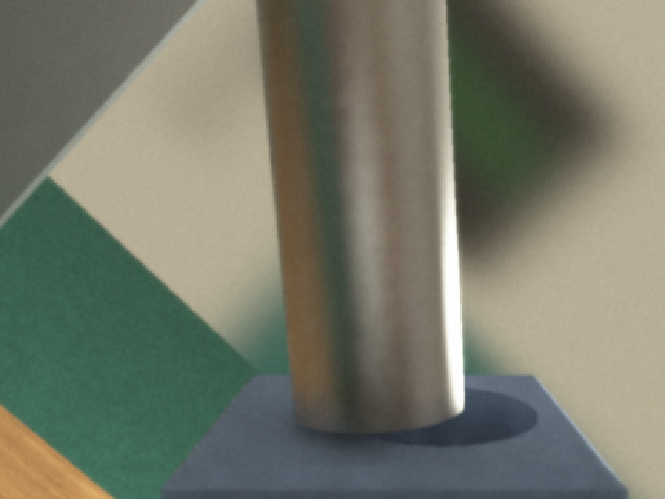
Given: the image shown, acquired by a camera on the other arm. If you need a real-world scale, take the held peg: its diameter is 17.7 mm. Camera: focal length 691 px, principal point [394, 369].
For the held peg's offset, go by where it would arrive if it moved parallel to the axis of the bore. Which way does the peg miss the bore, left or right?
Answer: left
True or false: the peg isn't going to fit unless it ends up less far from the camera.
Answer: False
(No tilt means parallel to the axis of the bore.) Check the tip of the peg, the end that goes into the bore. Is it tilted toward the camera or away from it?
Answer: Toward the camera
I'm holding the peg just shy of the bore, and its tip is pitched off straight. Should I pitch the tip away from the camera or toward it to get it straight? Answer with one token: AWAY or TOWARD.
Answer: AWAY
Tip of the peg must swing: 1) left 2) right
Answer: 1
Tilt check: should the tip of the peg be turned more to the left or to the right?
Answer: left
